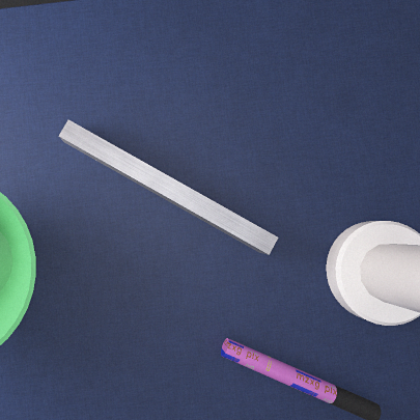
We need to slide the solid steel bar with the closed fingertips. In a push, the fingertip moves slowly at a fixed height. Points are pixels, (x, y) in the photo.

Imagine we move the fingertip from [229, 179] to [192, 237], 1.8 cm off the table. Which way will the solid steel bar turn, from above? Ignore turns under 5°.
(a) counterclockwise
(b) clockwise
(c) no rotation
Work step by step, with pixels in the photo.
In the photo, it goes mostly down.
The center of mass is at [166, 187].
The push's line passes right of the center of mass.
Pushing down, right of the center of mass, turns it clockwise.
Answer: b
